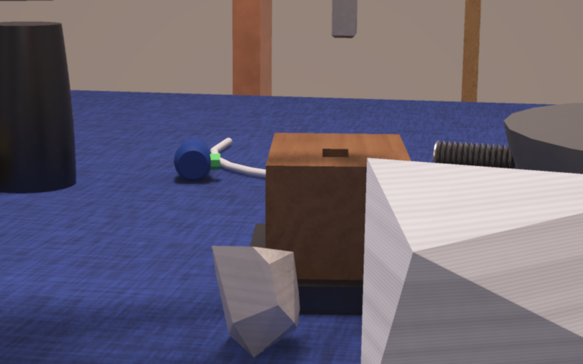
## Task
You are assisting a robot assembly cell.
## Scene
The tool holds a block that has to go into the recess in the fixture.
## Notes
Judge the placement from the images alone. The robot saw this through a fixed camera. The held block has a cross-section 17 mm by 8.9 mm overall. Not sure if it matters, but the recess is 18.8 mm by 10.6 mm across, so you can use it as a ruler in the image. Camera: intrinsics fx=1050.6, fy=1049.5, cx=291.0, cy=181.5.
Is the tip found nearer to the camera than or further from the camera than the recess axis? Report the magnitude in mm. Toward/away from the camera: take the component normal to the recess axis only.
Can't tell exactly from this view: somewhere between 4.0 mm nearer and 6.0 mm further. A closer look or another angle would help.

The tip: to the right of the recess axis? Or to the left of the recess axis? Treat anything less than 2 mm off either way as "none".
Right
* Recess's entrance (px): (335, 152)
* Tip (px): (344, 36)
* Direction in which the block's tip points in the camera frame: [-0.01, 0.98, 0.21]
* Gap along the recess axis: 46.4 mm
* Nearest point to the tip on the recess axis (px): (337, 36)
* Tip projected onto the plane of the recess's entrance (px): (342, 153)
